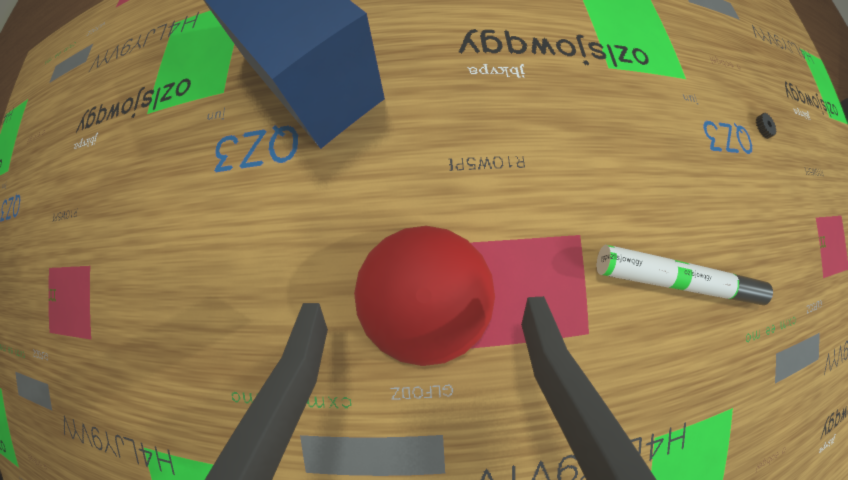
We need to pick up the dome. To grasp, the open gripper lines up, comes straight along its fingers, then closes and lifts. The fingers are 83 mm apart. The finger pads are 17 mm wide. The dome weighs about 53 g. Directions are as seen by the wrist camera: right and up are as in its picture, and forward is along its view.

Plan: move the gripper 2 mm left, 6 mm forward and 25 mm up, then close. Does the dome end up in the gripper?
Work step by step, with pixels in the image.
Open fingertips: [321, 256] and [516, 251]
Their height above the table: 32 mm
Way in: clear.
The fingers overlap it by 13 mm from their tips.
They meet a corner or a slope.
That's too steep for friction to hold.
Answer: No

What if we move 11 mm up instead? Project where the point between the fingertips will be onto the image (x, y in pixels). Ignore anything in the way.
[423, 289]

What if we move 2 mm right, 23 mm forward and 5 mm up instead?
[428, 296]

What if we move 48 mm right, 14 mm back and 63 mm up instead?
[549, 157]

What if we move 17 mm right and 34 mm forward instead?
[458, 302]

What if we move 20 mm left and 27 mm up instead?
[373, 249]

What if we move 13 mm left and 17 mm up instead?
[391, 275]

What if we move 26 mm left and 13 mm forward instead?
[365, 309]
